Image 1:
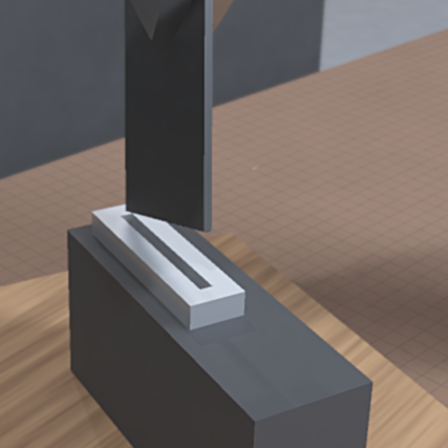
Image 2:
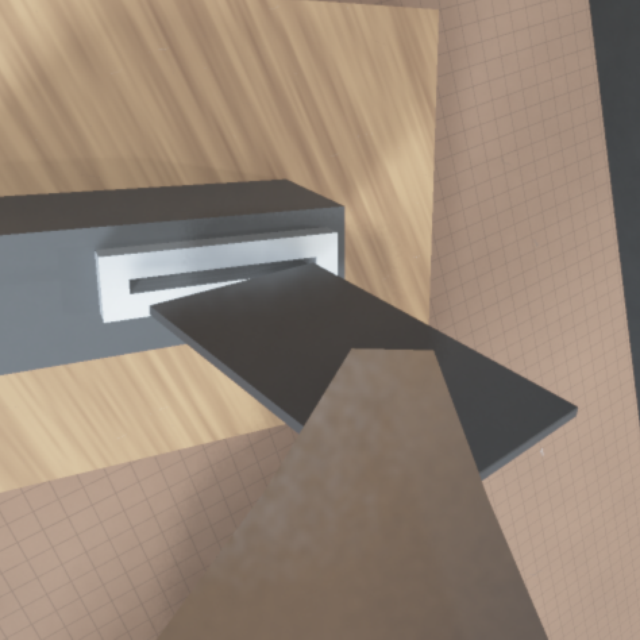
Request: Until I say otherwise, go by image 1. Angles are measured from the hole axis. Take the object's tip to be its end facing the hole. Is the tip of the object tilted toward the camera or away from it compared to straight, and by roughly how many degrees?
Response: Toward the camera, 19°
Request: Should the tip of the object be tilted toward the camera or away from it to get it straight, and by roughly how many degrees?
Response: Away from the camera, 19°
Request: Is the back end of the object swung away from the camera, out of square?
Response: Yes
